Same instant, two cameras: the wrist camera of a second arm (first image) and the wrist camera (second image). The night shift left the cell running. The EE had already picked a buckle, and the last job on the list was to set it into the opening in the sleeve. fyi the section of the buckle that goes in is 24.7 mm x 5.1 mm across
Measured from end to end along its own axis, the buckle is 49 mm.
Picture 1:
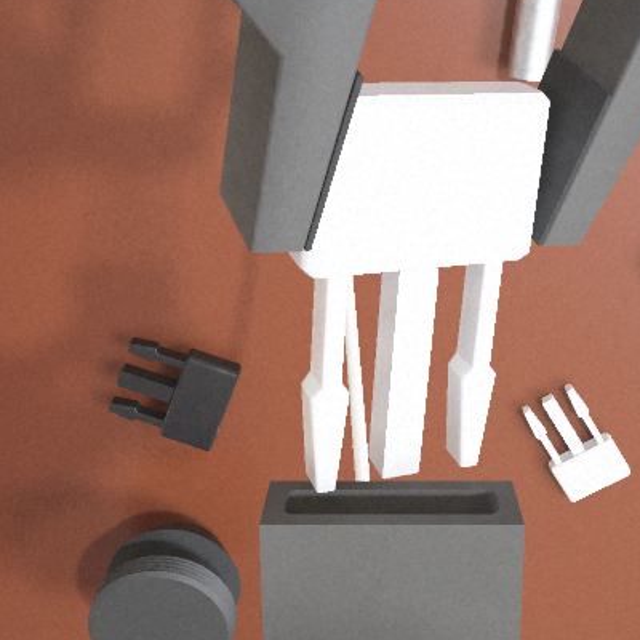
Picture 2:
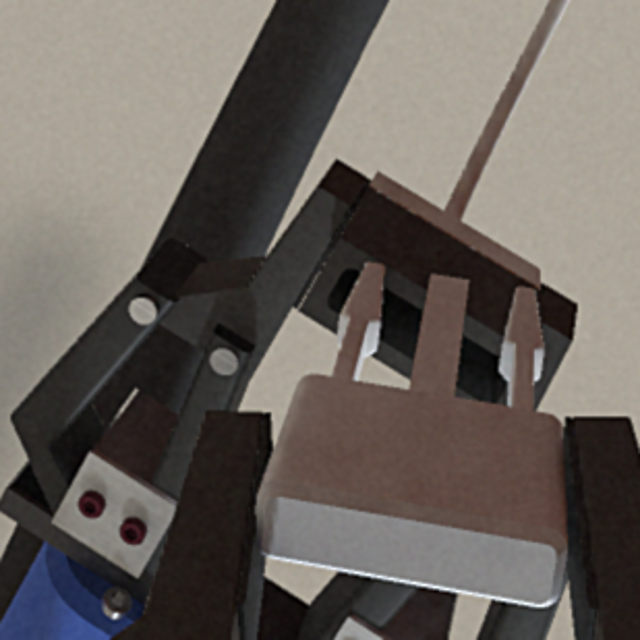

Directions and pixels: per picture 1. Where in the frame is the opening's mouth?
(391, 501)
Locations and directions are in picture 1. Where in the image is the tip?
(392, 467)
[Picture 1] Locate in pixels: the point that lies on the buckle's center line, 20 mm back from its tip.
(404, 328)
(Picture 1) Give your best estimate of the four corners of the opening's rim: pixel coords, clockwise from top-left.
(287, 489), (494, 489), (500, 514), (282, 514)
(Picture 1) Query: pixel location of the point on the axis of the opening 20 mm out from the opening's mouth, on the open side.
(391, 346)
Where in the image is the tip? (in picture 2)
(447, 293)
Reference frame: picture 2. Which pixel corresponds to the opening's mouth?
(419, 336)
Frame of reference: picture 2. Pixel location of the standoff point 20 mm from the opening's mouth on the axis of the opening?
(405, 396)
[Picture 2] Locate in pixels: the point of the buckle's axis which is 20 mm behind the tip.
(434, 376)
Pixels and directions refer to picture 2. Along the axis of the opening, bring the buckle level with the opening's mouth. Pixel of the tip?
(448, 290)
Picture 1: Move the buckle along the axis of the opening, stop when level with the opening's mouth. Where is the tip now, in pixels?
(392, 475)
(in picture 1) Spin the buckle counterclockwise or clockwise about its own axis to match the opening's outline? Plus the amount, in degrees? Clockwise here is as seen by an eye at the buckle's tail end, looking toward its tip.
22° clockwise
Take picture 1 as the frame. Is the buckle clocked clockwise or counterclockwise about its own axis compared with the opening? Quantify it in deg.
22° counterclockwise
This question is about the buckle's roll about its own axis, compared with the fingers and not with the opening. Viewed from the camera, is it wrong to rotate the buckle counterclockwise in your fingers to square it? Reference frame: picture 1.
No
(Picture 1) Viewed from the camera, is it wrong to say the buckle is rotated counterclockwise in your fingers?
Yes
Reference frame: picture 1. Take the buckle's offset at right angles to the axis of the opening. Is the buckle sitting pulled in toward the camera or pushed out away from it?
Pushed out away from the camera, 7 mm.
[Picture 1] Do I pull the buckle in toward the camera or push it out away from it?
Pull it in toward the camera, 7 mm.
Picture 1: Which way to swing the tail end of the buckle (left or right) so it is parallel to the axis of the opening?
left
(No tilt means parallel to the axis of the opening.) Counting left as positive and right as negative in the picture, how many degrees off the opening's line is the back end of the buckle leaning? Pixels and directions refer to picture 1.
-4°
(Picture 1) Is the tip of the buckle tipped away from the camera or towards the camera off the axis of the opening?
away
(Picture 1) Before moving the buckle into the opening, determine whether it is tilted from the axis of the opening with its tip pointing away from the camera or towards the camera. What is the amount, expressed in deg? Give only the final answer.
9° away
